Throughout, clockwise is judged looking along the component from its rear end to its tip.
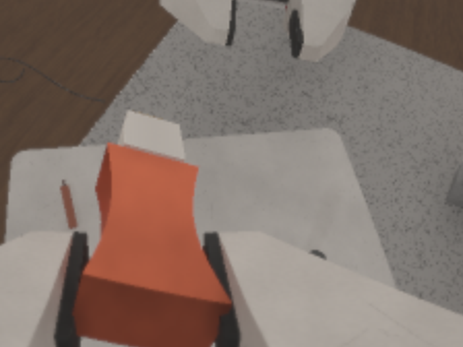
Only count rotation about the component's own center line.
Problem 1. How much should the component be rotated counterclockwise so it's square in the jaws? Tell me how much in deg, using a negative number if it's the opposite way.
16

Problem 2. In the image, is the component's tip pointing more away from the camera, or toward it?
Away
